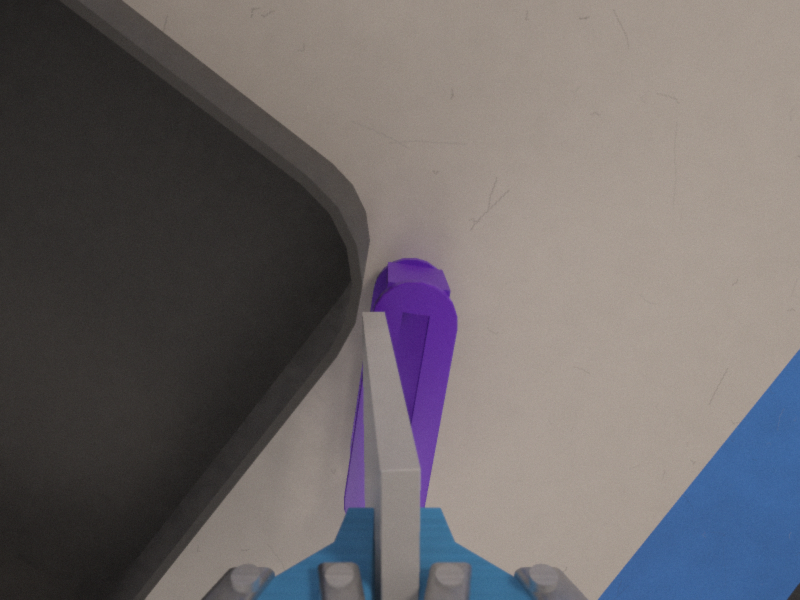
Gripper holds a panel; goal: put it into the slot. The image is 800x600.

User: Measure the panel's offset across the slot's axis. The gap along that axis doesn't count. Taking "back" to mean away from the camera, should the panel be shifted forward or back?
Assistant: back

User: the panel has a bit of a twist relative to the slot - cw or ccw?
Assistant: ccw

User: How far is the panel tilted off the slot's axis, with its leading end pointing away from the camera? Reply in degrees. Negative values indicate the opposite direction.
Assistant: -1

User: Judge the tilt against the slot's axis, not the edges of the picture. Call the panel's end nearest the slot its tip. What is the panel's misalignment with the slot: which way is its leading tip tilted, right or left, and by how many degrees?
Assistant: Left, 4 degrees

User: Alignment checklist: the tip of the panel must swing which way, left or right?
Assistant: right

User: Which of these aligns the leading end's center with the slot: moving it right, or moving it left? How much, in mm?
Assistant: 8 mm right

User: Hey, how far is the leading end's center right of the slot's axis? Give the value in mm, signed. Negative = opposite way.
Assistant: -8

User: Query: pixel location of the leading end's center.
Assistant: [374, 413]

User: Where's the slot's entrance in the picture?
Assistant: [399, 414]

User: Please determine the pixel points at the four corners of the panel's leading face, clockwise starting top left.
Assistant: [362, 312], [384, 311], [385, 507], [364, 507]

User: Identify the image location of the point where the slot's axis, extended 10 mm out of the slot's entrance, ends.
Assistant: [400, 428]

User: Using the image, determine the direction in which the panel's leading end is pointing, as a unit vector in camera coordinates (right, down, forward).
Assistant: [-0.08, -0.27, 0.96]

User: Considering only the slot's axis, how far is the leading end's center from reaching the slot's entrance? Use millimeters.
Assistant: 8 mm

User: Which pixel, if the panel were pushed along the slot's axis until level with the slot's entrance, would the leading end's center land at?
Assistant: [374, 402]
